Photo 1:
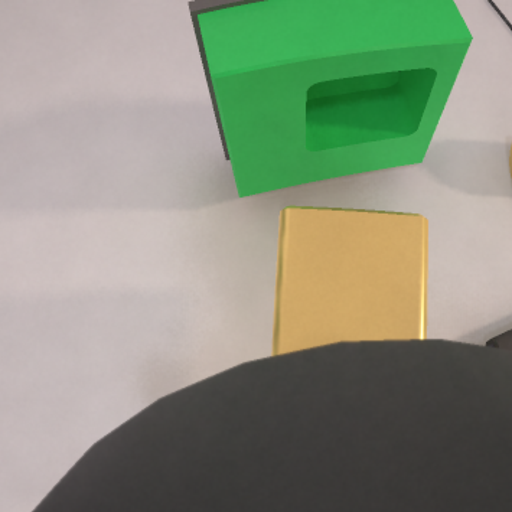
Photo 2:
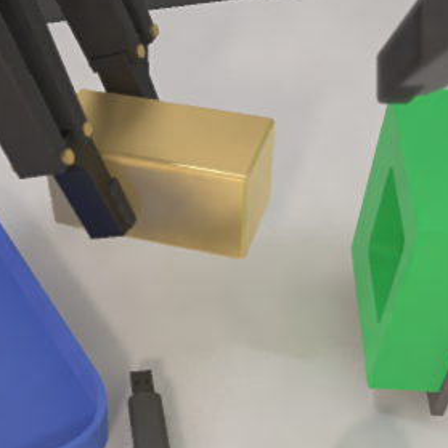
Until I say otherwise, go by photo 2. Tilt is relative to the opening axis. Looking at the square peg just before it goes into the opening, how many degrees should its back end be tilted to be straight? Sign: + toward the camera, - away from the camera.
+14.7°
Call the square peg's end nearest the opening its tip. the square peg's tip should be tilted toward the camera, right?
no
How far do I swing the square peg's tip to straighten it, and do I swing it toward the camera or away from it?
14.7°, away from the camera
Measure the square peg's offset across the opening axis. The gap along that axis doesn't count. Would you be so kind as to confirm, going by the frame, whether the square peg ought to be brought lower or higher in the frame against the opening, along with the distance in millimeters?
Lower, 17 mm
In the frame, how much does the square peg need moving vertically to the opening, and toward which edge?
17 mm, toward the bottom edge
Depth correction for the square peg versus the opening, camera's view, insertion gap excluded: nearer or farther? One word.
nearer
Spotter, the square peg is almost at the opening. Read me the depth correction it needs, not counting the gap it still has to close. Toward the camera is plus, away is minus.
+9 mm
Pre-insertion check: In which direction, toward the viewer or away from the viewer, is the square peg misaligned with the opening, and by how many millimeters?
Away from the viewer, 9 mm
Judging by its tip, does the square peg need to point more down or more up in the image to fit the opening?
up
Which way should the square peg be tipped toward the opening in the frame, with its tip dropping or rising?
rising
